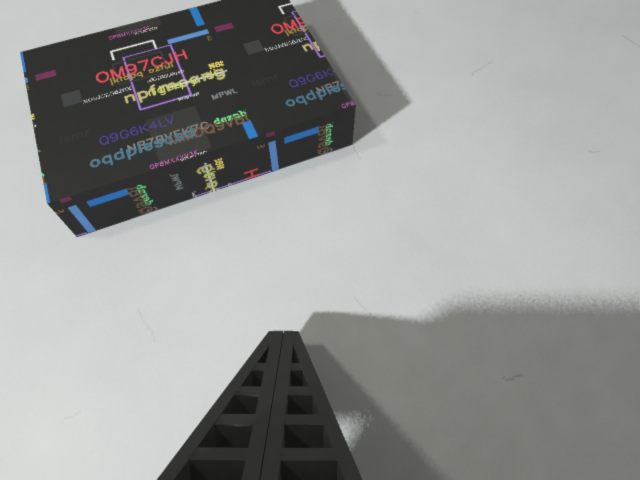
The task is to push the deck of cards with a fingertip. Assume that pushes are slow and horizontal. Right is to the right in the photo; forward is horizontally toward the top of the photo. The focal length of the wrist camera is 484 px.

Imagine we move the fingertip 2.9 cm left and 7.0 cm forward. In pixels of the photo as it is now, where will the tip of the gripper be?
(206, 145)

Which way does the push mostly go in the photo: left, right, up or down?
up

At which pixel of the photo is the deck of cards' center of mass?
(188, 99)

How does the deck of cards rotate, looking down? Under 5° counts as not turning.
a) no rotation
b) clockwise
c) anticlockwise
a
